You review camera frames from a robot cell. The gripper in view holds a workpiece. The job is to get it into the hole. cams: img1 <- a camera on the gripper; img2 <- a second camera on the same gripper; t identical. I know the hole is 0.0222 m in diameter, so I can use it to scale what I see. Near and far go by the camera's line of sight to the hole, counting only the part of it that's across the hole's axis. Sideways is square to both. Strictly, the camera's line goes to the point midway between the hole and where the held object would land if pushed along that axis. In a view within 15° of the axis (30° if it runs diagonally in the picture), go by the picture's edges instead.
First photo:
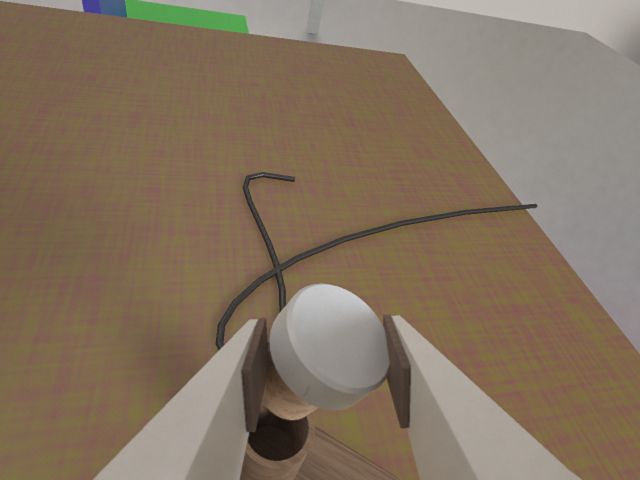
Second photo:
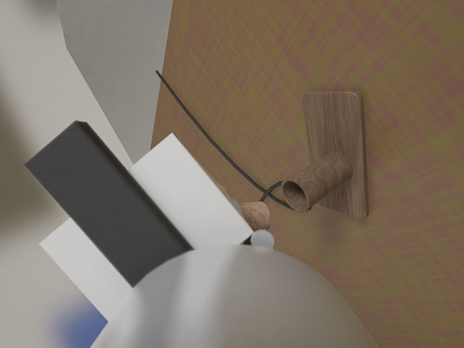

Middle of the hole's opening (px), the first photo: (277, 426)
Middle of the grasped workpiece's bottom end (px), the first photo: (287, 384)
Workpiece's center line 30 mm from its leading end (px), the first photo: (340, 334)
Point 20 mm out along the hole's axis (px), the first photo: (285, 401)
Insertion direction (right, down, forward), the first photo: [-0.20, 0.69, 0.69]
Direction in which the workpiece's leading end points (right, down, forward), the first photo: [-0.49, 0.63, 0.60]
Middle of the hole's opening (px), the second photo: (294, 195)
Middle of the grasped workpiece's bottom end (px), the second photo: (262, 216)
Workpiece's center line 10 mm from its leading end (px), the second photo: (249, 219)
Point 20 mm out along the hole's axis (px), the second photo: (274, 208)
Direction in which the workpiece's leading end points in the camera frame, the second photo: [0.90, -0.11, 0.42]
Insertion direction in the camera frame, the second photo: [0.79, -0.40, 0.47]
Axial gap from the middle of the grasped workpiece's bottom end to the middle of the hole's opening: 30.8 mm
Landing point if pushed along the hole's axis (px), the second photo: (294, 196)
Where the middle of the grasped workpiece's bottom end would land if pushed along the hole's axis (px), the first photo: (275, 424)

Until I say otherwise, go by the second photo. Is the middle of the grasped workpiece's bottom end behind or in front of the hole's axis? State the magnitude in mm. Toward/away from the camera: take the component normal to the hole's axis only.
Behind, 0.6 mm

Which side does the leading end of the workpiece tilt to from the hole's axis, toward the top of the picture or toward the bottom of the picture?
Down

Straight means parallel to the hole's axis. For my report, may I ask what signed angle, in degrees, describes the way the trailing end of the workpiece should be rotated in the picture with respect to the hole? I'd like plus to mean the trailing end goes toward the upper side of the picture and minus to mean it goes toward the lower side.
-18°

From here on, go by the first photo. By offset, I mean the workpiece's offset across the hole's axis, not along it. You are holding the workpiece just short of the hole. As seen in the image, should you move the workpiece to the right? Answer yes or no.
Yes

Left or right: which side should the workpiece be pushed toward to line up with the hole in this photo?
right
